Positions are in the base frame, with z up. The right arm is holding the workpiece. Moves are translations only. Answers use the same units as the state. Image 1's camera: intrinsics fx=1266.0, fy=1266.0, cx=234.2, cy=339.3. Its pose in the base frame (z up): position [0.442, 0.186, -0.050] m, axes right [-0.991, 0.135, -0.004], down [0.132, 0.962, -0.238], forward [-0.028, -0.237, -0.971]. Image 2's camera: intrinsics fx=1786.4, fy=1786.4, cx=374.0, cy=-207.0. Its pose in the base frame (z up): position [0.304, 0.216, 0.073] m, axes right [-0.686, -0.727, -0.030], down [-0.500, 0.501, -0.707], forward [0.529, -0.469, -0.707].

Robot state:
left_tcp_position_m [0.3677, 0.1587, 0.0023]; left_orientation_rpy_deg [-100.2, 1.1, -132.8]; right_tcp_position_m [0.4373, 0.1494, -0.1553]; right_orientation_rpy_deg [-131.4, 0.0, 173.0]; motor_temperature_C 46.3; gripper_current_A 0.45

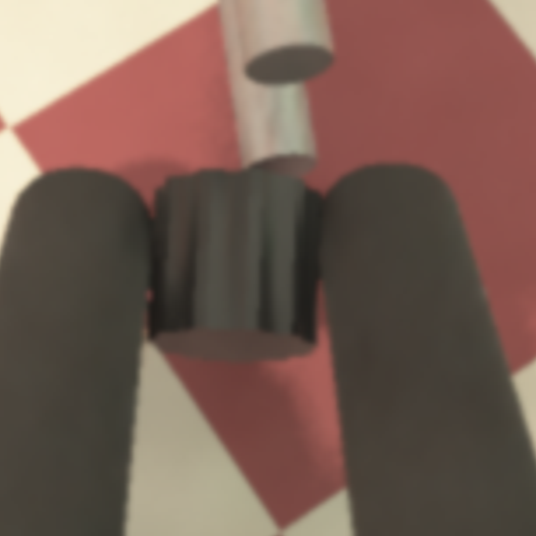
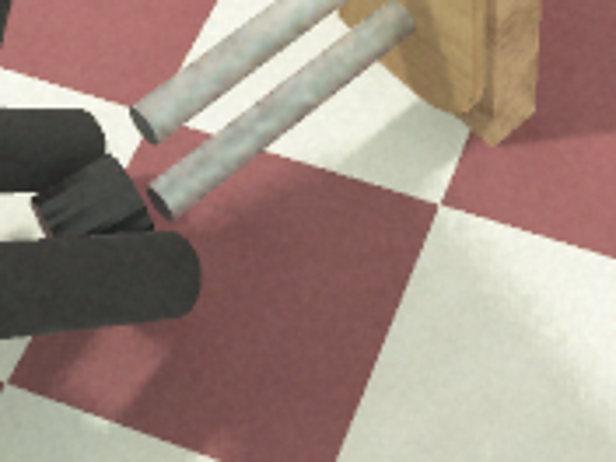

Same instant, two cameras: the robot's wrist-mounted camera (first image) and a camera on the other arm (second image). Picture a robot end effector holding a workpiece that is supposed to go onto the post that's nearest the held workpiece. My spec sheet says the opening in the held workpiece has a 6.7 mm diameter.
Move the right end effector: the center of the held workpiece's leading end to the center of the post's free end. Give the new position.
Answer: [0.4334, 0.1475, -0.1551]
